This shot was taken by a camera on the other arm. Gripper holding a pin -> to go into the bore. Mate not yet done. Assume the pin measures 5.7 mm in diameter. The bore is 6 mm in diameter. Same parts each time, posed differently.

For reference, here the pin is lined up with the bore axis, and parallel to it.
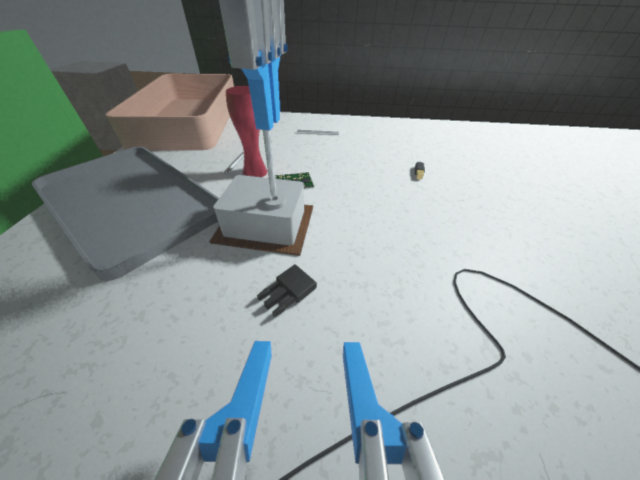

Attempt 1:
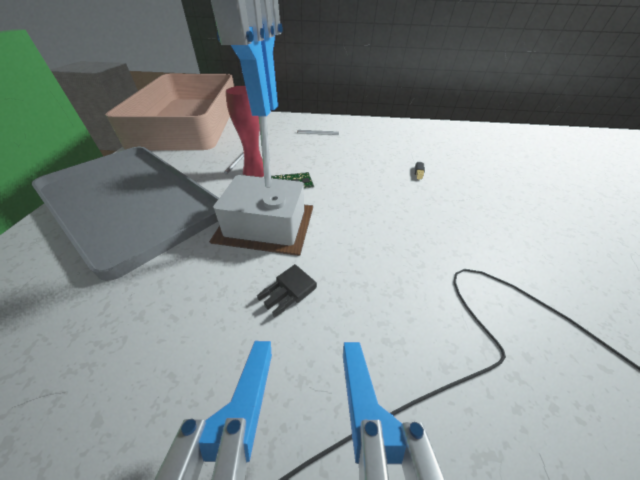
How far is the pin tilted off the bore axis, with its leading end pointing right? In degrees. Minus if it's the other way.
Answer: -2

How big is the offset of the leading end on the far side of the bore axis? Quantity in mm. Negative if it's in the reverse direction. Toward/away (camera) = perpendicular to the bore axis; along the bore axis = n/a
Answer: -1.2
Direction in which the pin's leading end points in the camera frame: [-0.07, 0.69, 0.72]

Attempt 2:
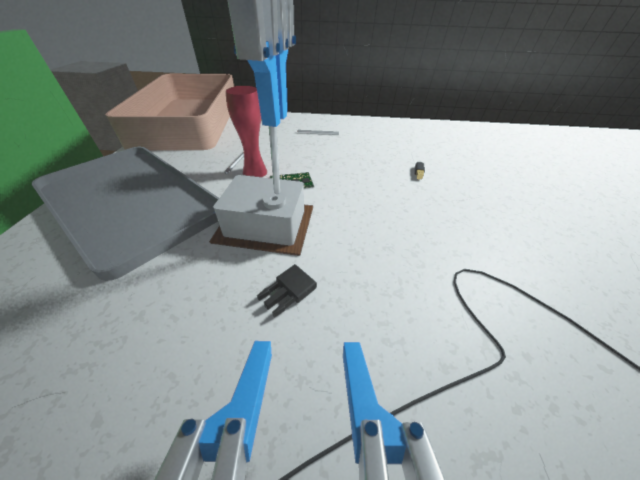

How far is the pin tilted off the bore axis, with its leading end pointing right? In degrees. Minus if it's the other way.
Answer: -1

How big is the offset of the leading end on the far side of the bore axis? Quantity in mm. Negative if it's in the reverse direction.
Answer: -4.3
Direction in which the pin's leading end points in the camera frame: [-0.05, 0.68, 0.73]

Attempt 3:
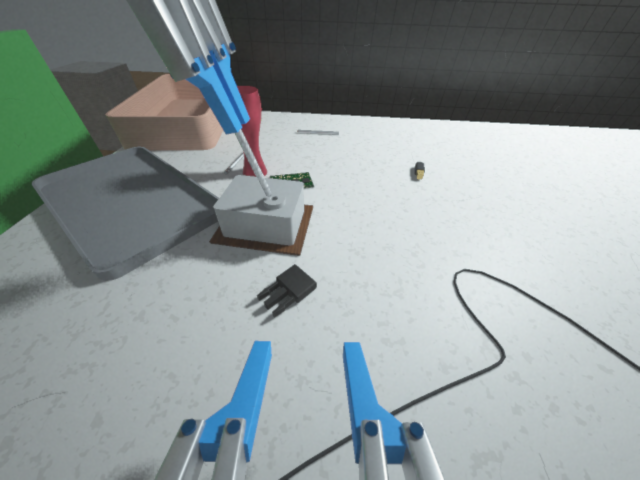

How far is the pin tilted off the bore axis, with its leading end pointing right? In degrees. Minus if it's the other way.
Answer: 17
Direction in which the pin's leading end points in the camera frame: [0.27, 0.68, 0.68]

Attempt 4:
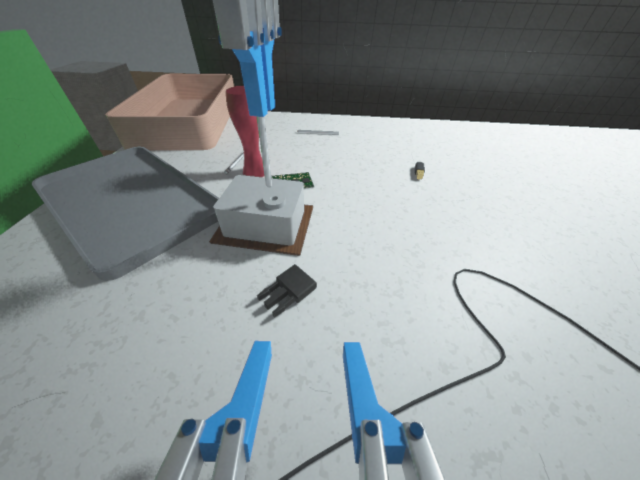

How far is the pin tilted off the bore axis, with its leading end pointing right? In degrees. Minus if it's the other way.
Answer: 0

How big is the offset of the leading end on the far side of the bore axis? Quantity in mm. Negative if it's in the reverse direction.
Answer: 2.8
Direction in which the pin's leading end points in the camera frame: [-0.02, 0.71, 0.71]

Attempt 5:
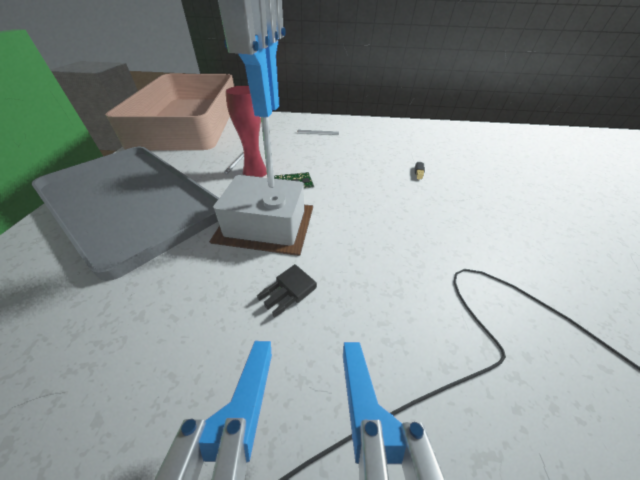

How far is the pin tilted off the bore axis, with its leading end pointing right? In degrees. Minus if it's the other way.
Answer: -1

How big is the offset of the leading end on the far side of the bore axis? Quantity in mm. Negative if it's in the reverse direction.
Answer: 3.4
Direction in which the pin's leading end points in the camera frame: [-0.03, 0.74, 0.68]

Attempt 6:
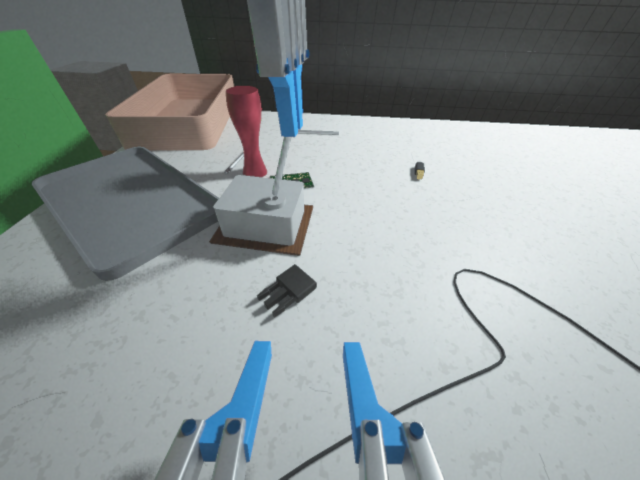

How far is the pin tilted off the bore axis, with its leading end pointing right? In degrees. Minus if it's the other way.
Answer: -15

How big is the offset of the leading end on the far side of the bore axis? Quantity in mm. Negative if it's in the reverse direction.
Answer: 1.3
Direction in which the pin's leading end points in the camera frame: [-0.29, 0.61, 0.73]

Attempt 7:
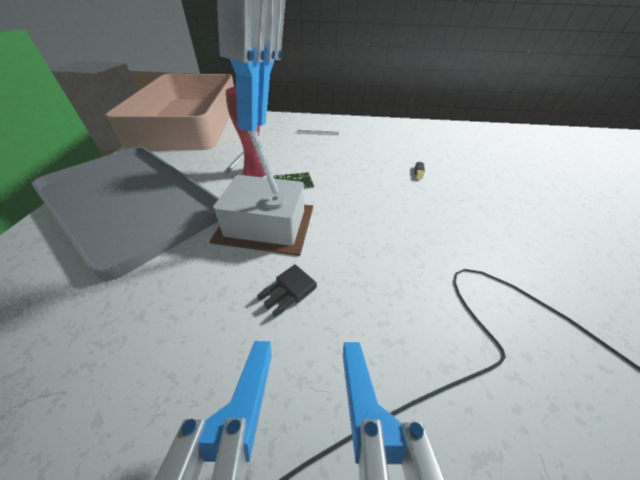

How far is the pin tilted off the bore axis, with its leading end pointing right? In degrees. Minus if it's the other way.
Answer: 12
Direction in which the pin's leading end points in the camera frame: [0.16, 0.61, 0.78]
